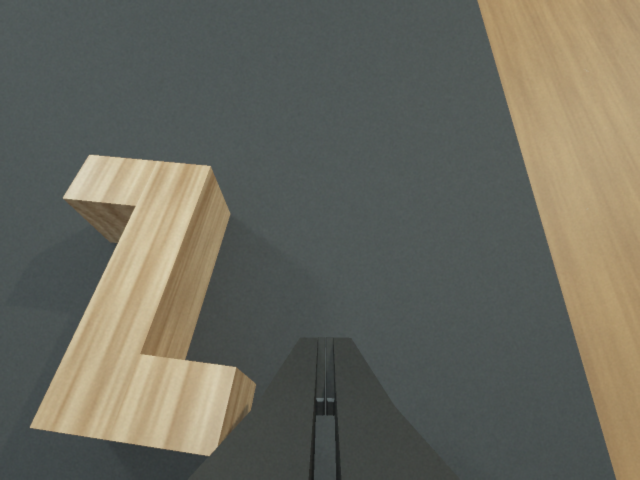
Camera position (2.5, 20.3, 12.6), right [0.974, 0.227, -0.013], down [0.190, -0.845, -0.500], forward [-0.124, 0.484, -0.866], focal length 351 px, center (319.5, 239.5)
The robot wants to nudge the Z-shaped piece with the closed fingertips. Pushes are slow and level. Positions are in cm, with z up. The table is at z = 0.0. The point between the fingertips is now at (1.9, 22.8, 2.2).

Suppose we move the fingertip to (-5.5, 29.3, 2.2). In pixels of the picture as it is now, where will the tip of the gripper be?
(182, 146)

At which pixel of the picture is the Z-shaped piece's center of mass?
(158, 290)

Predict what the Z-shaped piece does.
It slides, and turns counterclockwise by about 20° (seen from above).

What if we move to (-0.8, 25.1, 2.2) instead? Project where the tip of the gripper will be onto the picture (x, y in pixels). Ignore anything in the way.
(260, 258)

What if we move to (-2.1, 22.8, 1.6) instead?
(205, 319)

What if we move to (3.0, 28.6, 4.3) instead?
(400, 155)

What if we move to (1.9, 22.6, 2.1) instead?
(323, 351)
